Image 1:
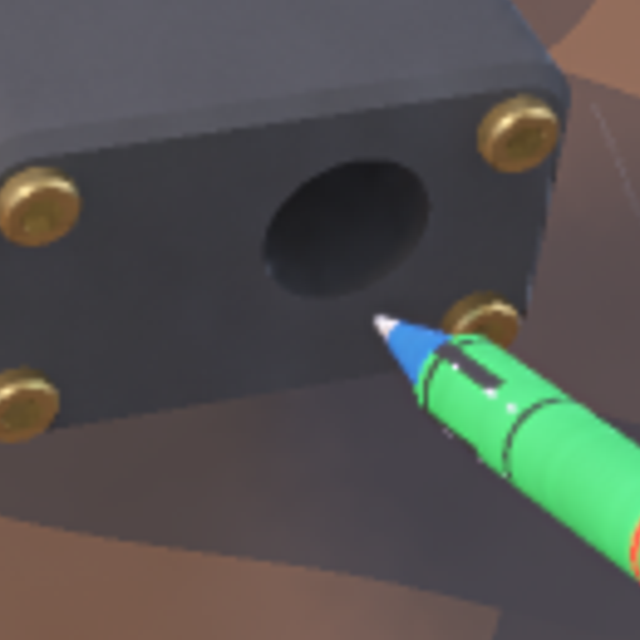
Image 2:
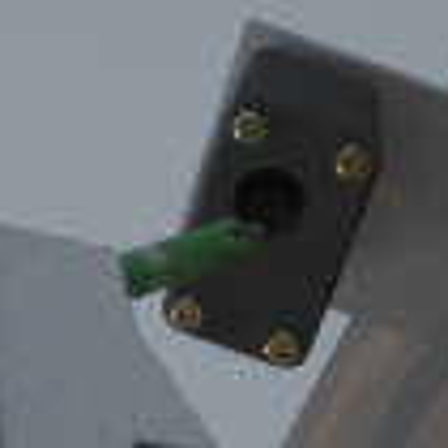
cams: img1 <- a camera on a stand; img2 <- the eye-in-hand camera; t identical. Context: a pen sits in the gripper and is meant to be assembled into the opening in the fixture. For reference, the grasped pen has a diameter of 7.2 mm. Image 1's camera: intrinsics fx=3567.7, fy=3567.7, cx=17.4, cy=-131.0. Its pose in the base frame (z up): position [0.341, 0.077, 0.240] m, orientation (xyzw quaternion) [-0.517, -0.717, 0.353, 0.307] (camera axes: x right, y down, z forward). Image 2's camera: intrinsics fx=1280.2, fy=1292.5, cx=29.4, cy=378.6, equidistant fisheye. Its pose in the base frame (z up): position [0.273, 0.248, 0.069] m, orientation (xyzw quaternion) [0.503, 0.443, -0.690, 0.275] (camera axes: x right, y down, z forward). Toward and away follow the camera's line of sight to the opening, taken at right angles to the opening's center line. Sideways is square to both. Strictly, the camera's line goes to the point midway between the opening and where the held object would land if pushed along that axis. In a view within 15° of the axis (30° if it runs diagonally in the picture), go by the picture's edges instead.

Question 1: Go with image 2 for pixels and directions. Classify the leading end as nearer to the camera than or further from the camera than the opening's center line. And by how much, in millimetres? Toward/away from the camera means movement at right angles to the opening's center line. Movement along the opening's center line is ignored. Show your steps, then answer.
Image 2: leading end at [262, 229], opening at [269, 203]
Image 1: leading end at [380, 321], opening at [346, 229]
Let g be the gap along the axis, d the offset away from image 2's camera, and s the offset to the right in image 2
s ≈ 0.0 mm
In image 2 it looks 4.8 mm out along the axis: 0.31 g + 0.95 d = 4.8
In image 1 it looks 7.2 mm out along the axis: 0.73 g - 0.29 d + 0.62 s = 7.2
Solving: g = 10.5 mm, d = 1.6 mm
Answer: further, 1.6 mm
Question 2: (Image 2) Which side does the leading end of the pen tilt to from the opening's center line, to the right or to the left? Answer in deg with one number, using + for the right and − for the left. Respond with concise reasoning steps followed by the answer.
Leading end at [262, 229]
30 mm back along its center line: [191, 254]
If it were straight, that would be at [247, 290]
The difference has a component of 63.4 px to the left
At about 6.21 px/mm, that's 63.4 / 6.21 = 10.2 mm
Its back end leans asin(10.2 / 30) = 20° that way, so its leading end points to the right
Answer: 20
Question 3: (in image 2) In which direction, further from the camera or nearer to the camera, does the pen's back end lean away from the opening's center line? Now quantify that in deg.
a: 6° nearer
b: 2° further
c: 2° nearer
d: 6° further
a
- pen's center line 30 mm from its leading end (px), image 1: [582, 471]
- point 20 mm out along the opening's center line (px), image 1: [448, 401]
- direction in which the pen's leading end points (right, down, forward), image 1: [-0.37, -0.23, 0.90]
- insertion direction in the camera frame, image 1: [-0.31, -0.56, 0.77]
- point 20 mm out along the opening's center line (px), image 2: [260, 239]
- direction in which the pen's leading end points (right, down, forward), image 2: [0.54, -0.23, 0.81]
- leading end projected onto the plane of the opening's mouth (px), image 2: [267, 211]
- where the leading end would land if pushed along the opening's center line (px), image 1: [328, 233]
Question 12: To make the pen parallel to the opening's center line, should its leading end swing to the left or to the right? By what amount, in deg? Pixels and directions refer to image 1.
right, 13°
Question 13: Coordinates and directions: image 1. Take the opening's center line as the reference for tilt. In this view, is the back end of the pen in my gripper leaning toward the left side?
No
